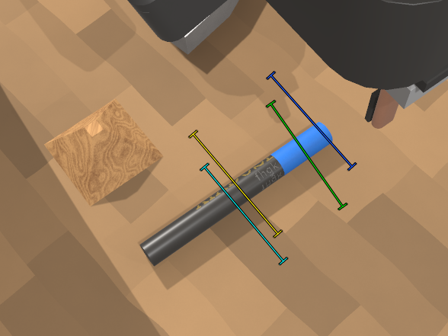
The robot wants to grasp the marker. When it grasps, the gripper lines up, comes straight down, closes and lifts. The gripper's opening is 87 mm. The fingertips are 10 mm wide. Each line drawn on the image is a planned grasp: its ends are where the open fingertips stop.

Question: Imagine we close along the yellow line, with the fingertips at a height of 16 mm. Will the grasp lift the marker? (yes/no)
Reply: no
